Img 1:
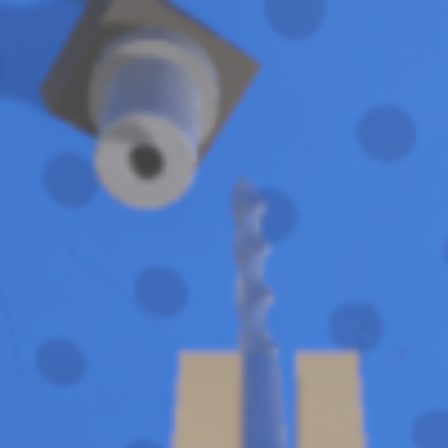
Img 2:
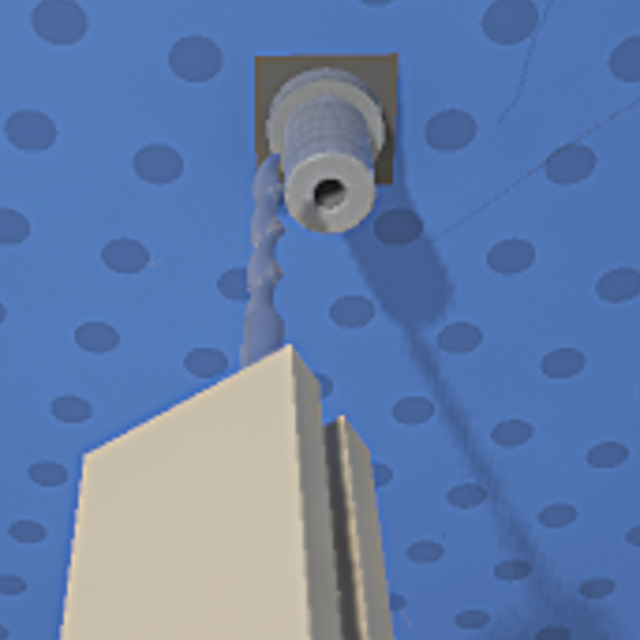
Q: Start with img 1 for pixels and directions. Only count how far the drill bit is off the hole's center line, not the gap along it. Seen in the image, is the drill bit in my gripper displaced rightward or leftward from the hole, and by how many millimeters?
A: Rightward, 11 mm

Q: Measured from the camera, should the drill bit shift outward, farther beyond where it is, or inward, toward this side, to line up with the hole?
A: Outward

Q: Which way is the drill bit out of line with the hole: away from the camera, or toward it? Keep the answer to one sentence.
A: It is out of line toward the camera.

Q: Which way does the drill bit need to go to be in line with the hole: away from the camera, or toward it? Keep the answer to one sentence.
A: It needs to go away from the camera.

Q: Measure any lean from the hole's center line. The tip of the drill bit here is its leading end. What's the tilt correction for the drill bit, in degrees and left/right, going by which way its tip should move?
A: 2° right

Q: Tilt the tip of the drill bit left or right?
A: Right
